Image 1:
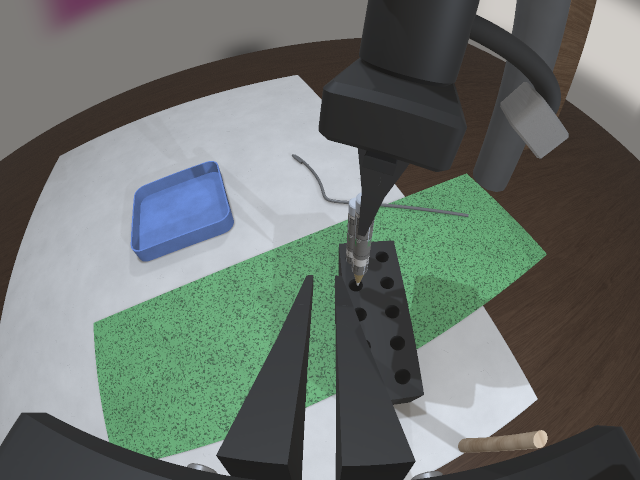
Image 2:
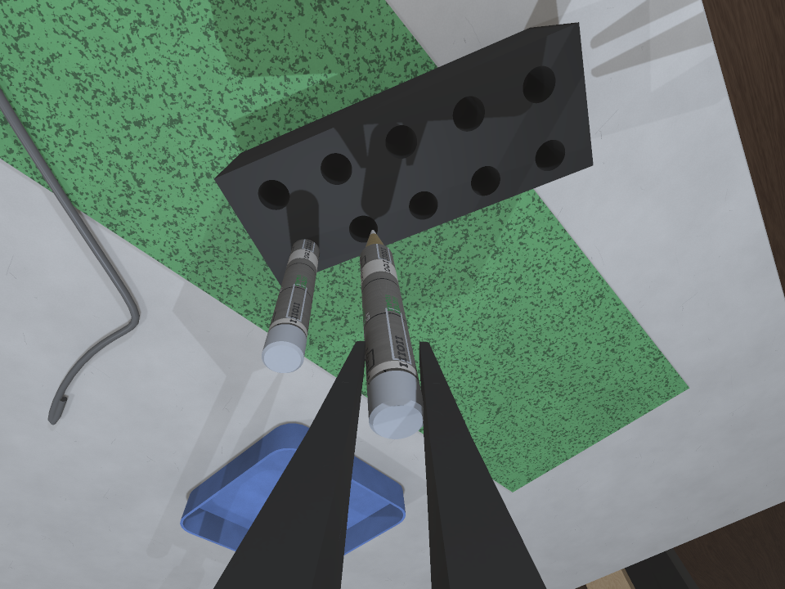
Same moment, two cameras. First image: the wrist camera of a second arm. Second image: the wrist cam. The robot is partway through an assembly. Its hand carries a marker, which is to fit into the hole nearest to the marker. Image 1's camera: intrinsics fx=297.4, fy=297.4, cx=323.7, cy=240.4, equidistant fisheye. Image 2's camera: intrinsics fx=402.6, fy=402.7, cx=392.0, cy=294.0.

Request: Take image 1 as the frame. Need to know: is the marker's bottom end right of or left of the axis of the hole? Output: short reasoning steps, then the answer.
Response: Leading end at x=357, y=284, hole at x=355, y=285
Gap along the axis ≈ 9.2 mm
Pushed straight in, it lands at x=357, y=289
Its miss has a component of 1.9 px right
Scale that way ≈ 0.96 px/mm
Offset = 1.9 / 0.96 = 2.0 mm
So: Right
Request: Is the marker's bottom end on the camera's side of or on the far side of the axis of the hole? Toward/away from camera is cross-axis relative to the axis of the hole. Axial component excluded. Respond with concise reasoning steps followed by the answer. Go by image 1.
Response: Image 1: leading end at x=357, y=284, hole at x=355, y=285
Image 2: leading end at x=372, y=231, hole at x=363, y=229
Let g be the gap along the axis, d the offset away from image 1's camera, and s the offset to the right in image 1
s ≈ 1.9 mm
In image 1 it looks 0.3 mm out along the axis: 0.49 g + 0.87 d - 0.01 s = 0.3
In image 2 it looks 4.6 mm across the axis (right is positive): -0.99 d - 0.1 s = 4.6
Solving: g = 9.2 mm, d = -4.8 mm
So: Camera's side
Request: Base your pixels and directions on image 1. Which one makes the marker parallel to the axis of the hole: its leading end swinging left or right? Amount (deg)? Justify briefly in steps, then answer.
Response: Leading end at x=357, y=284
50 mm back along its center line: x=360, y=256
If it were straight, that would be at x=361, y=256
The difference has a component of 0.7 px left
At about 1.15 px/mm, that's 0.7 / 1.15 = 0.6 mm
Its tail end leans asin(0.6 / 50) = 1° that way, so its leading end points right
So: 1 deg left
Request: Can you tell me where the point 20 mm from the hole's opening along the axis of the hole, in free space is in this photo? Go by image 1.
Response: x=357, y=275
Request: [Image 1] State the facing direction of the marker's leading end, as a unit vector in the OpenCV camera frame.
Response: [0.04, 0.61, 0.79]
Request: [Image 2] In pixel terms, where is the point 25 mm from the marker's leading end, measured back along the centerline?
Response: x=375, y=253
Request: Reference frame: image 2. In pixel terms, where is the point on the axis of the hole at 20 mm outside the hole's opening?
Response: x=364, y=245
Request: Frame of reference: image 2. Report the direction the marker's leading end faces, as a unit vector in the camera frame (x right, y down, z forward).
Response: [-0.09, -0.53, 0.84]
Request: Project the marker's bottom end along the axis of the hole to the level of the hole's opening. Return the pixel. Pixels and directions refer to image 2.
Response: x=371, y=224
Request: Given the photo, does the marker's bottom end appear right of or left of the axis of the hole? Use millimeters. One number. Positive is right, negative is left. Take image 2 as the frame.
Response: +4.6
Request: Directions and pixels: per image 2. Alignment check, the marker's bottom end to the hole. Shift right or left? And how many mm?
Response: 4.6 mm left
